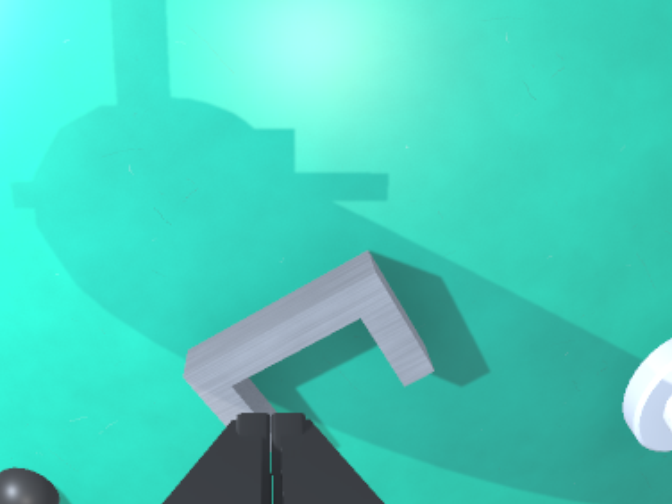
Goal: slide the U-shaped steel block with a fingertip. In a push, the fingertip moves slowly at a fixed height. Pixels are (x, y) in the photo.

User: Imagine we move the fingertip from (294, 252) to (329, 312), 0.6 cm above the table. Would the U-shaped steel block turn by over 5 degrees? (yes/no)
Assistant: yes
